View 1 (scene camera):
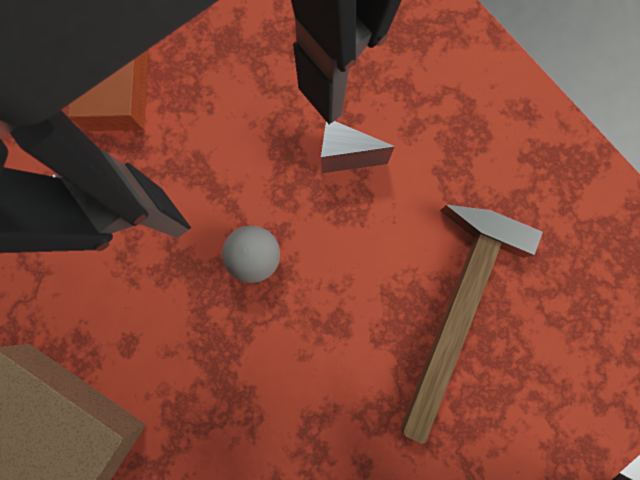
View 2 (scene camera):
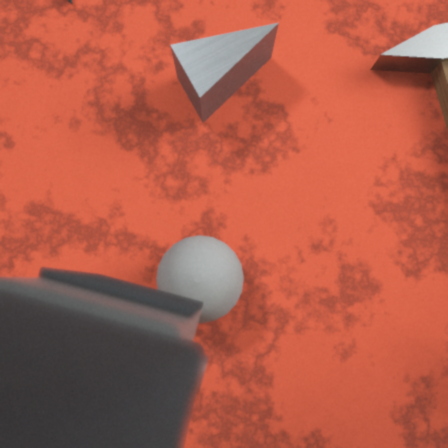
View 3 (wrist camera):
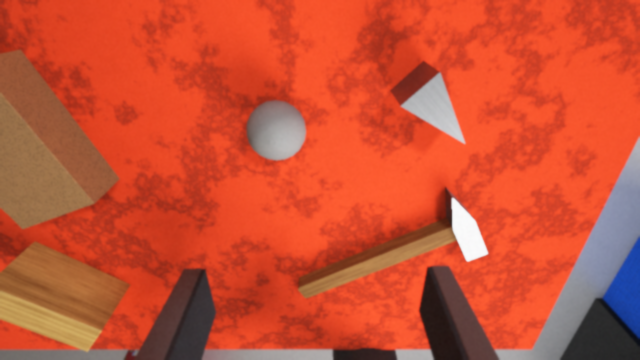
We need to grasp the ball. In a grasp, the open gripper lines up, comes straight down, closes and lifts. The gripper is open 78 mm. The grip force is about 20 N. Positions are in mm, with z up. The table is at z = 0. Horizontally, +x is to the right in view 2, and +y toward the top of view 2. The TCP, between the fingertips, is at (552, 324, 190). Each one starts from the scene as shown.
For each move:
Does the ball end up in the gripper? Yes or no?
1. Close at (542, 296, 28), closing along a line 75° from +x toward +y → Yes
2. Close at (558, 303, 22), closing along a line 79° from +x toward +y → Yes
